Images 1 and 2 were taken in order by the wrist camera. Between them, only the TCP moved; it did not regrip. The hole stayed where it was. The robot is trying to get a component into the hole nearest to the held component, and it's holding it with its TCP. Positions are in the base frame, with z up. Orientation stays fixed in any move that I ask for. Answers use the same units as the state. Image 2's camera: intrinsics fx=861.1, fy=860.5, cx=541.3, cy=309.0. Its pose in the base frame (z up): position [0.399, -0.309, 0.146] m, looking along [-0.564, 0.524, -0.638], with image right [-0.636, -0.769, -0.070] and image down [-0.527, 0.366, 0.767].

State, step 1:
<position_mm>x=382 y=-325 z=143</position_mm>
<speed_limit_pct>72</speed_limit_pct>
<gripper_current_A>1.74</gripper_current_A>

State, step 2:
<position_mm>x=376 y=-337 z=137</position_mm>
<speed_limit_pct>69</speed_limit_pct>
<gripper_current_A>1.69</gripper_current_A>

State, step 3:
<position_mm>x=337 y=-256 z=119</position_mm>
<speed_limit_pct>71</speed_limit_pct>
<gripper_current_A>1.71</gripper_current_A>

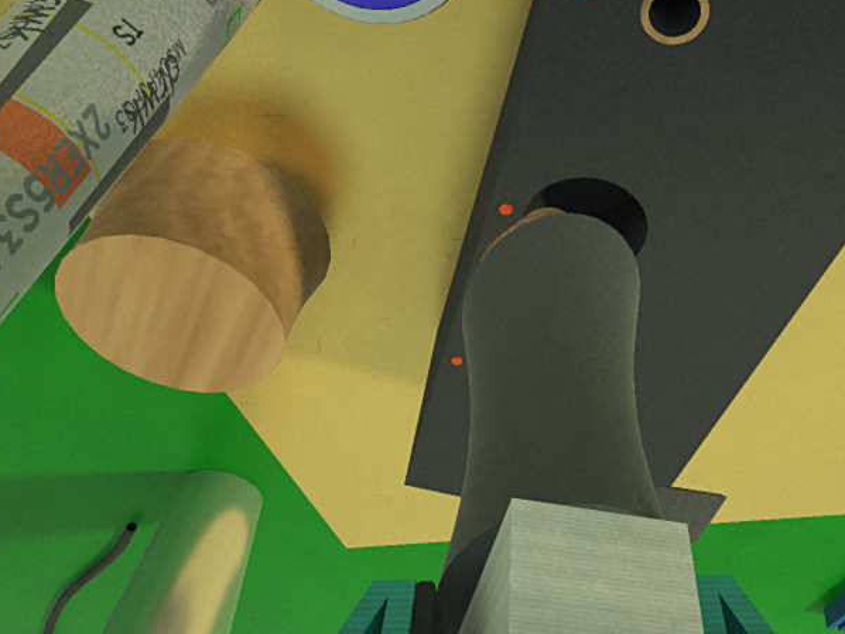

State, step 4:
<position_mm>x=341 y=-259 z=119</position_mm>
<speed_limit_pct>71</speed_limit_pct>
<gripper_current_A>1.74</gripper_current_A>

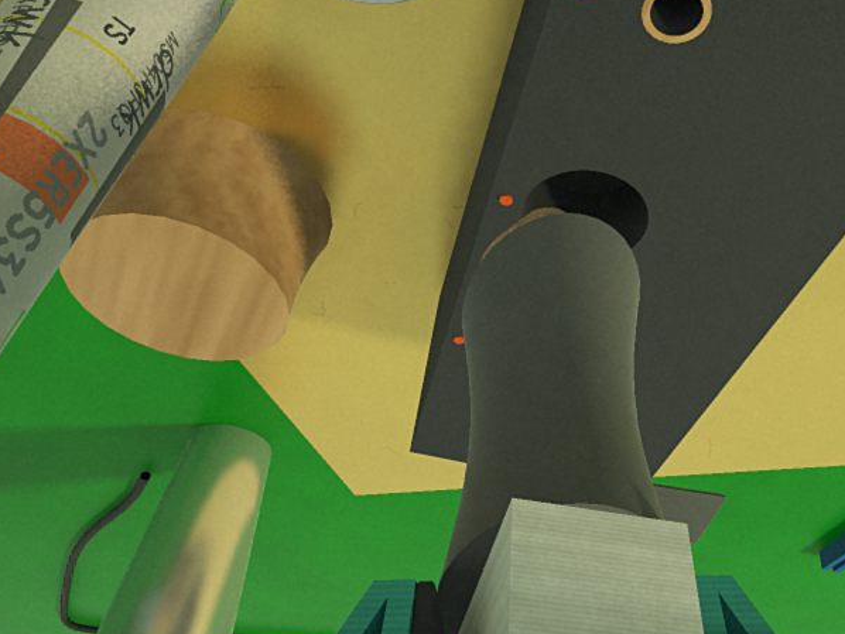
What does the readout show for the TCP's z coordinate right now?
119 mm
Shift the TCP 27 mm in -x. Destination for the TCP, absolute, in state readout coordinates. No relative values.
x=314 y=-259 z=119
